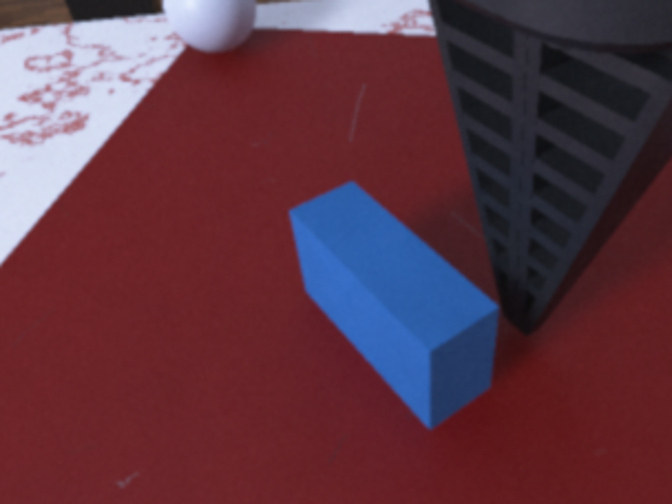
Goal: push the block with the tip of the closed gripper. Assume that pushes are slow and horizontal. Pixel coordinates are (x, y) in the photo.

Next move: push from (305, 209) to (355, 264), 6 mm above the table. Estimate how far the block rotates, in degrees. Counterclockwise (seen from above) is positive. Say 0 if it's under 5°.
0
